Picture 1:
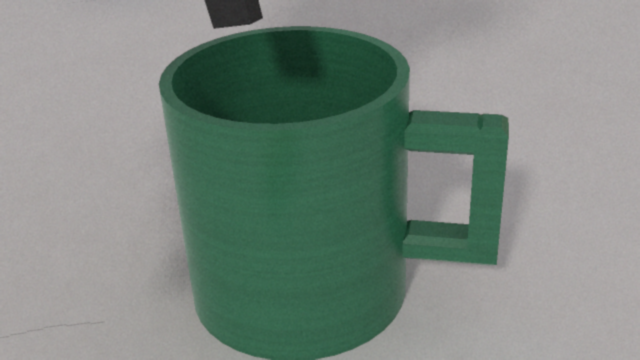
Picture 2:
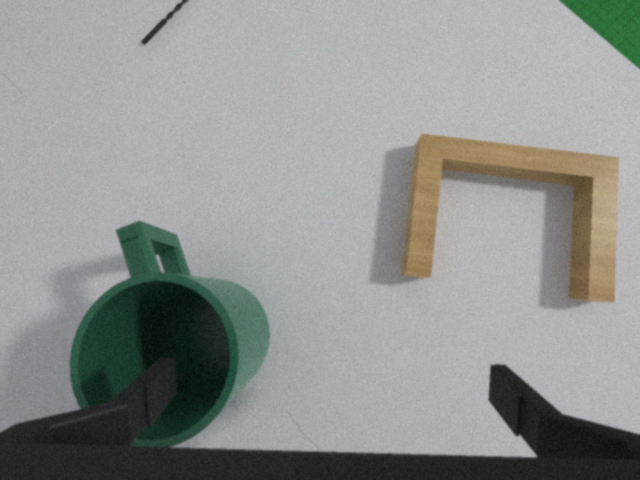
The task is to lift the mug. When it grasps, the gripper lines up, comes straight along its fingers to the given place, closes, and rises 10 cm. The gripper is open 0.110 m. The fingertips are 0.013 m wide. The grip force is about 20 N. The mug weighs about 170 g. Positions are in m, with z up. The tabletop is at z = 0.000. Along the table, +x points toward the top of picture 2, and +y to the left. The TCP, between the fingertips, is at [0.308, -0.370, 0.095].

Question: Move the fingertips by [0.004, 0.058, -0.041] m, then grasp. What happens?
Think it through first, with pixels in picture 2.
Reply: Open fingertips: [91, 347] and [323, 351]
Their height above the table: 0.055 m
Way in: clear.
The fingers overlap it by 0.025 m from their tips.
Width at the pads: 0.068 m
Once gripped, the pads press on it head-on.
Weight: about 170 g
Center of mass: [189, 332]
The pads can hold that.
Answer: It's held firmly, and lifts cleanly.

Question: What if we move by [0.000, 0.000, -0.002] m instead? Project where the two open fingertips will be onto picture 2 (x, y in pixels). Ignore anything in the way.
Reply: [178, 374] and [486, 380]

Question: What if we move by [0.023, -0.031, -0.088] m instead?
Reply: [290, 302] and [476, 305]

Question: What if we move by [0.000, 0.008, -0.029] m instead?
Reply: [185, 360] and [441, 365]

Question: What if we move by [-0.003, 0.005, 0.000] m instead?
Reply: [160, 384] and [473, 391]
